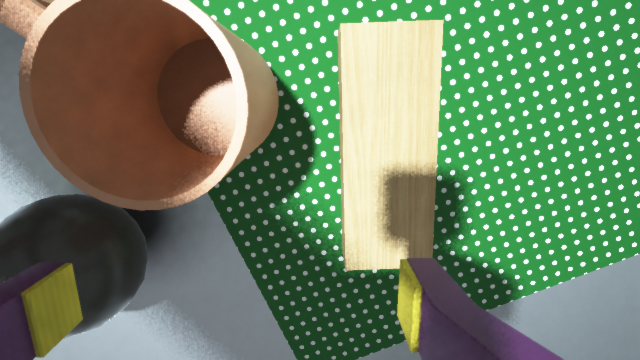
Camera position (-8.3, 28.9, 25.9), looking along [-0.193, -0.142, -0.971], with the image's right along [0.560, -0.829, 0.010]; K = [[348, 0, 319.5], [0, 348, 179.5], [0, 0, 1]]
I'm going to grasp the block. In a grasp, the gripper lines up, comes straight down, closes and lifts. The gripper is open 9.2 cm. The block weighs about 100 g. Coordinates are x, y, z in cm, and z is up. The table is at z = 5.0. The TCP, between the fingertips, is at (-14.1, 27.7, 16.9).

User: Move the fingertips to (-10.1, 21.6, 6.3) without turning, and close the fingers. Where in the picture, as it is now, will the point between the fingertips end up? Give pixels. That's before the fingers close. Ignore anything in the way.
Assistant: (401, 192)

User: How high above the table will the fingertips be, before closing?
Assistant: 1.3 cm

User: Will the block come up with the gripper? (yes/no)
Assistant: yes
